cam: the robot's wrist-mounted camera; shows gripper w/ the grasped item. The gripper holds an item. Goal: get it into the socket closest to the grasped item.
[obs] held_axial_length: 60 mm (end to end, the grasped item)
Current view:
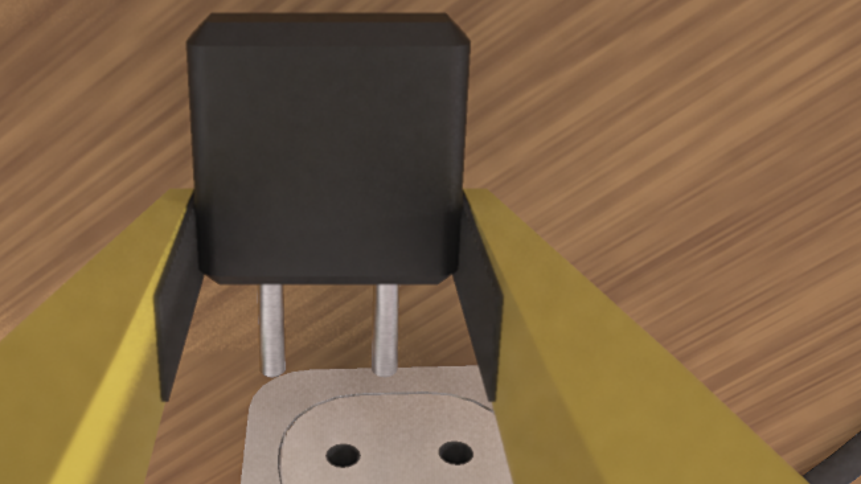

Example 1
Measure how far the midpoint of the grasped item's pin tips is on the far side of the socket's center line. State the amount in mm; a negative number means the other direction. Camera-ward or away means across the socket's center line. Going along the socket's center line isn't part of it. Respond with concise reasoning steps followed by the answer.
Tip at (328, 372), socket at (399, 454)
Gap along the axis ≈ 11.4 mm
Pushed straight in, it lands at (330, 424)
Its miss has a component of 30.5 px farther from the camera
Scale that way ≈ 3.93 px/mm
Offset = 30.5 / 3.93 = 7.8 mm
Answer: 7.8
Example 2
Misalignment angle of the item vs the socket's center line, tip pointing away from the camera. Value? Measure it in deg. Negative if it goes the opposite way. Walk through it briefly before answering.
Tip at (328, 372)
50 mm back along its center line: (328, 83)
If it were straight, that would be at (318, 95)
The difference has a component of 14.4 px farther from the camera
At about 2.42 px/mm, that's 14.4 / 2.42 = 6.0 mm
Its tail end leans asin(6.0 / 50) = 7° that way, so its tip points closer to the camera
Answer: -7
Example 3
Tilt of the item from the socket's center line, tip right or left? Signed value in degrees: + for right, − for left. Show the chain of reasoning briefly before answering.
Tip at (328, 372)
50 mm back along its center line: (328, 83)
If it were straight, that would be at (318, 95)
The difference has a component of 8.7 px right
At about 6.76 px/mm, that's 8.7 / 6.76 = 1.3 mm
Its tail end leans asin(1.3 / 50) = 1° that way, so its tip points left
Answer: -1
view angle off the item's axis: 59 degrees
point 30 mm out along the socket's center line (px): (400, 305)
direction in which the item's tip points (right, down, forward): [0.00, 0.93, 0.37]
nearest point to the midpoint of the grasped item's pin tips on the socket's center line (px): (400, 400)
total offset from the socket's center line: 14.2 mm
